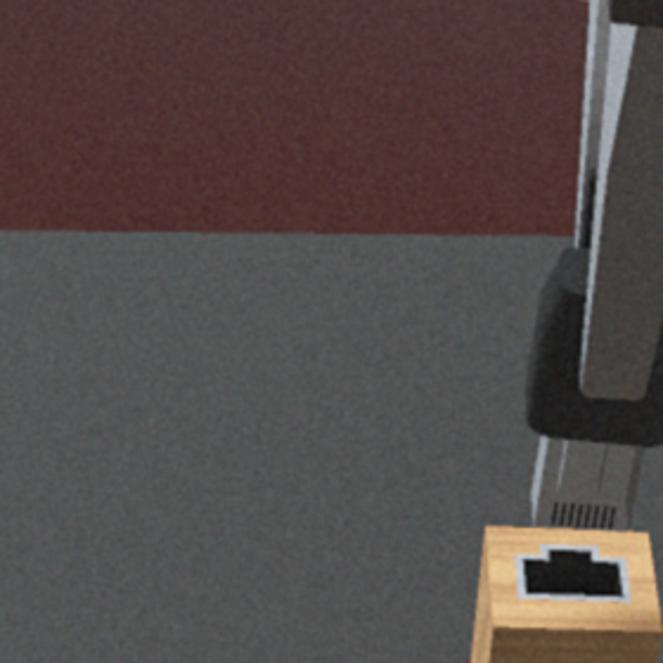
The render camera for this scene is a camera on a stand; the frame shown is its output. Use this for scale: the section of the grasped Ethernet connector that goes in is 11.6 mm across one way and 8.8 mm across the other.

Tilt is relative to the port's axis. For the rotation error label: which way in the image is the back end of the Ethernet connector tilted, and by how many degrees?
Right, 2°

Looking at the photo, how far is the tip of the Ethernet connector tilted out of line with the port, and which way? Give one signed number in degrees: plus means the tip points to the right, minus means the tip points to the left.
-2°
